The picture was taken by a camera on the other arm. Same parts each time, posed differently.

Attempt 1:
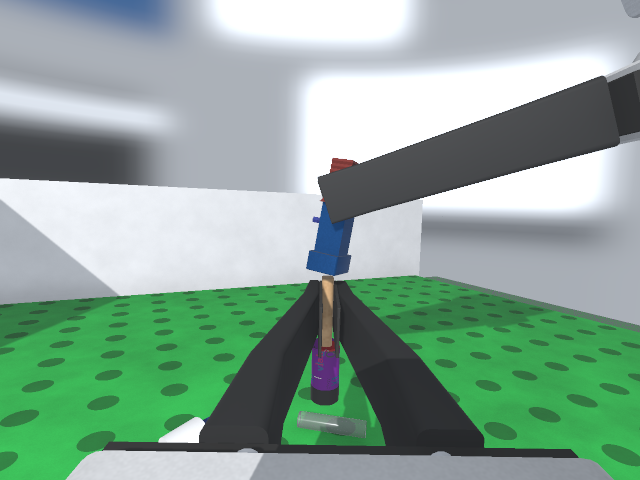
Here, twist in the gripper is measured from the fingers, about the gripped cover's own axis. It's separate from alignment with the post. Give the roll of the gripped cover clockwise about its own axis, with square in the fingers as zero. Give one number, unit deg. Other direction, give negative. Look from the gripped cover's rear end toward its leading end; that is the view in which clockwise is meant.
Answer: 25
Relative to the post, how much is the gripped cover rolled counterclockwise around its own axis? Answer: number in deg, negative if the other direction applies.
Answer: -25
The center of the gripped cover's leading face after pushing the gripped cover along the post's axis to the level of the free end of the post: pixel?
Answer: (327,279)
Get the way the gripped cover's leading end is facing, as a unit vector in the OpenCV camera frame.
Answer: [-0.18, 0.98, 0.09]

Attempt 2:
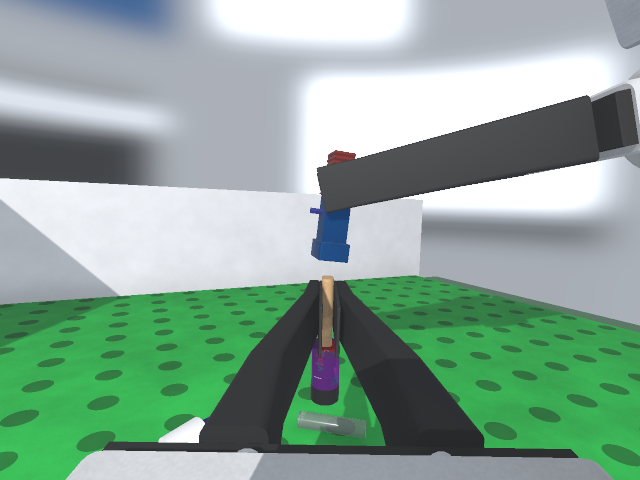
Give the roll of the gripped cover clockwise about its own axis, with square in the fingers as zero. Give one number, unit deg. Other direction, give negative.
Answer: -13
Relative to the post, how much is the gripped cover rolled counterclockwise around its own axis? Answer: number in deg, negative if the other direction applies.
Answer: 13
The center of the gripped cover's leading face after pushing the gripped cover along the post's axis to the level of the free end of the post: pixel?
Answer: (328,276)
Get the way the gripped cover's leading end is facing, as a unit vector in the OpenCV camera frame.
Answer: [-0.12, 0.99, 0.07]

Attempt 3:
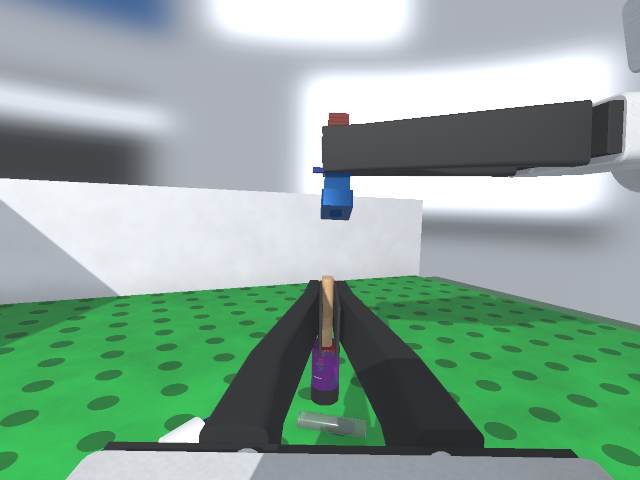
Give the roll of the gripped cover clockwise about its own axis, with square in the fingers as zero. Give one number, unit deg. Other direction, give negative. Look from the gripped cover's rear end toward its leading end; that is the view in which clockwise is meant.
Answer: 0
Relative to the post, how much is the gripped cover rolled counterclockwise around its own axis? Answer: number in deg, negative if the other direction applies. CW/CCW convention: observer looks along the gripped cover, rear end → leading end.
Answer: 0
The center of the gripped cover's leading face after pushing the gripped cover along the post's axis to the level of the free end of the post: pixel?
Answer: (333,277)
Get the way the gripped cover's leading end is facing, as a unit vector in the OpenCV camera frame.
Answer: [-0.03, 0.96, -0.28]

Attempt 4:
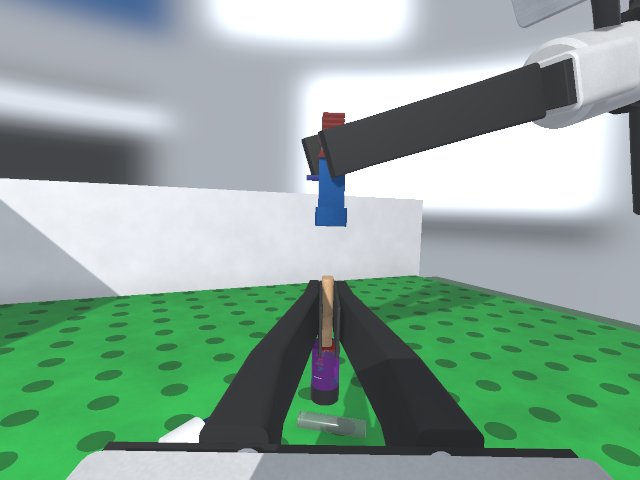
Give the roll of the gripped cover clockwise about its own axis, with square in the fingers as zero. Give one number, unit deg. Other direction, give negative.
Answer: 22
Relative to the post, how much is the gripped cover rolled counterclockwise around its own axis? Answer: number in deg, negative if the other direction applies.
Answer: 0
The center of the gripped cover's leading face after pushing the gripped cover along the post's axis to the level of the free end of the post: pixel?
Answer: (328,277)
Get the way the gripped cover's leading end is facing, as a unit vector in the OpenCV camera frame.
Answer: [-0.03, 1.00, 0.09]

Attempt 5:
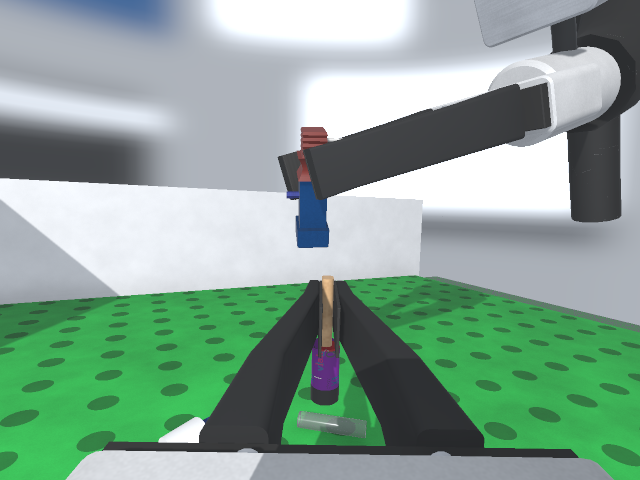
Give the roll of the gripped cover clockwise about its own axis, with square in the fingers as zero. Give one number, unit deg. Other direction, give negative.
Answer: 25
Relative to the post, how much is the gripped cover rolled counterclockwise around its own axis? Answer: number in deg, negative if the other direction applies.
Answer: 6
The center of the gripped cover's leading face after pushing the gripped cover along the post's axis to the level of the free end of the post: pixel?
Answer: (310,276)
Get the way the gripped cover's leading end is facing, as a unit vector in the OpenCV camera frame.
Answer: [-0.03, 0.90, 0.44]
